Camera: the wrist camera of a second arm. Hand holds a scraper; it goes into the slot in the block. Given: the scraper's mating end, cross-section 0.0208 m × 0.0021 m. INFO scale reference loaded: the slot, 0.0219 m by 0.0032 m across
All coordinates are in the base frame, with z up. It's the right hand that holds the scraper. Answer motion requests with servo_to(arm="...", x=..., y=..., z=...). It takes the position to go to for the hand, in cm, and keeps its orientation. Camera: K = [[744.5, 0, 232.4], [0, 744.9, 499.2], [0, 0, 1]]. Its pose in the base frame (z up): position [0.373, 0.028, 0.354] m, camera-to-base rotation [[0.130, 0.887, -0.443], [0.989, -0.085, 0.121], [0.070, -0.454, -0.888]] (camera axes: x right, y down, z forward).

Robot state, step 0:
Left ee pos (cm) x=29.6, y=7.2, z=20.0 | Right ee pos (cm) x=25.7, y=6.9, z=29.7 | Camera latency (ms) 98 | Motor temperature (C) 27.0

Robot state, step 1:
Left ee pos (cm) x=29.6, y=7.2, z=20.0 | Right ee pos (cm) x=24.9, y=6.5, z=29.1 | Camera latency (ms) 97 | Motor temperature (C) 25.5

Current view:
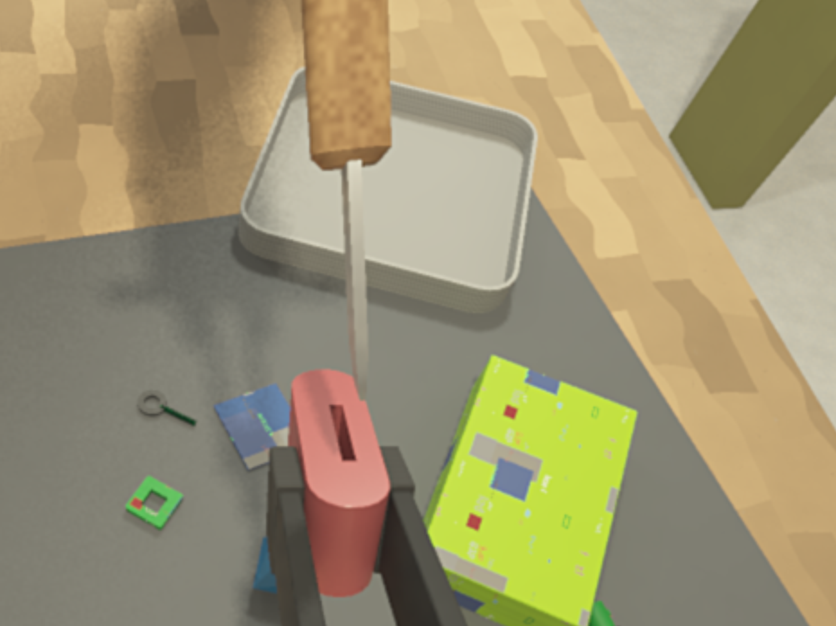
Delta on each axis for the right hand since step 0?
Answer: x=-0.8, y=-0.4, z=-0.6

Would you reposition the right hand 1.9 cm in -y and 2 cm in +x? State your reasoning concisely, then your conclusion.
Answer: Now at x=24.9, y=6.5, z=29.1
Move by x=2.0, y=-1.9, z=0.0
x: 24.9 + 2.0 = 26.9
y: 6.5 - 1.9 = 4.6
z: 29.1 + 0.0 = 29.1
So: servo_to(arm="right", x=26.9, y=4.6, z=29.1)
